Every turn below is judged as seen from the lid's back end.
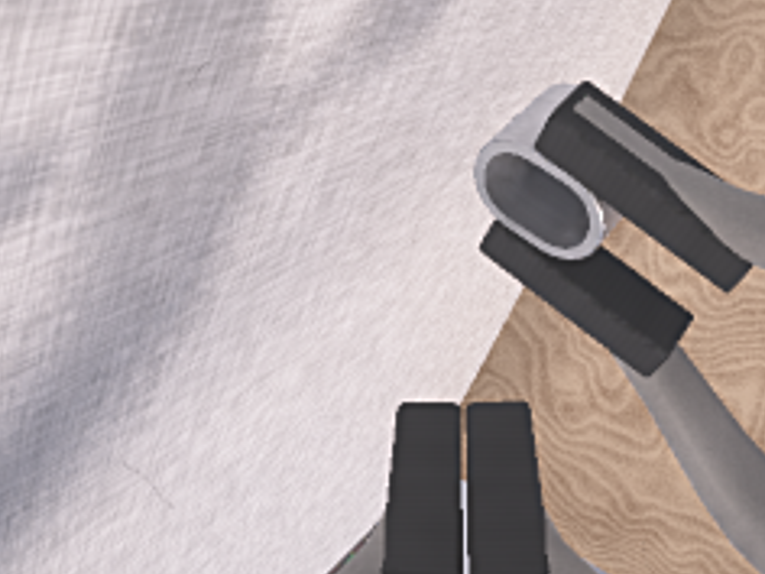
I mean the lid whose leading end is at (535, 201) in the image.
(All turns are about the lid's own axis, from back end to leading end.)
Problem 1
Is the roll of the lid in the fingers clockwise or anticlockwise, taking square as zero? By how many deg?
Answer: clockwise, 7°
